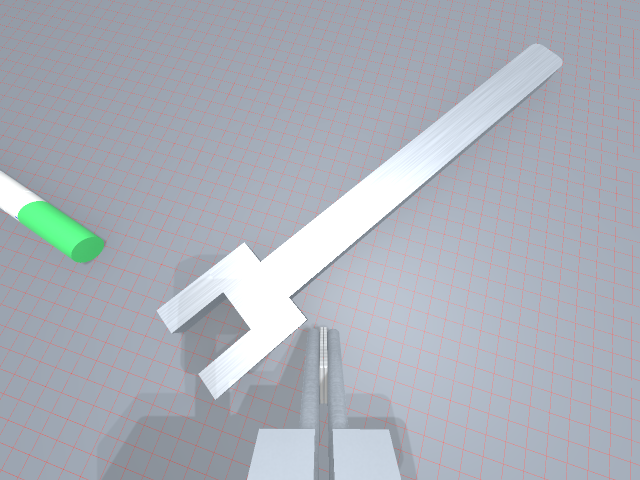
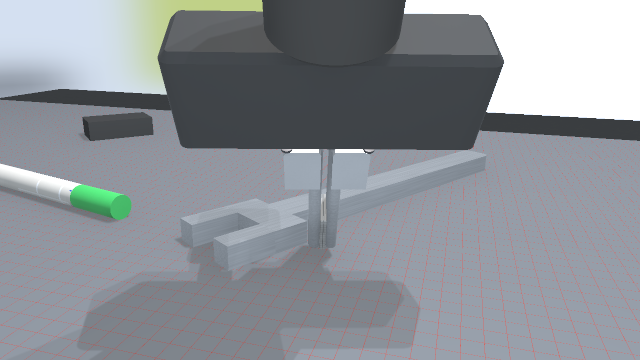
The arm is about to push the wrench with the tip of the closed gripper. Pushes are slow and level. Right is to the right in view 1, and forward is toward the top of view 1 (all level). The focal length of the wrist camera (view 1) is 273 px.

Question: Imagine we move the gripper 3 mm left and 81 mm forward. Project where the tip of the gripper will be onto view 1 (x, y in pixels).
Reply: [317, 189]

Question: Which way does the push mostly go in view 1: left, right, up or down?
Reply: up

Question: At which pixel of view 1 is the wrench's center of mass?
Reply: [377, 198]

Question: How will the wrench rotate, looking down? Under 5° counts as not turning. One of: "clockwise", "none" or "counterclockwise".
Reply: clockwise
